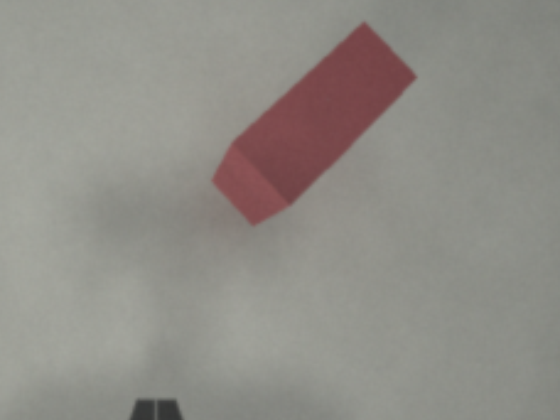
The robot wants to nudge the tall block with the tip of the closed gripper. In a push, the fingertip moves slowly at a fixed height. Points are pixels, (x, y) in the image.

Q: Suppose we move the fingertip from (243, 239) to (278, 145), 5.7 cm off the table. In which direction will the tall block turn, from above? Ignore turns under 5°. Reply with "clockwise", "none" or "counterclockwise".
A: clockwise
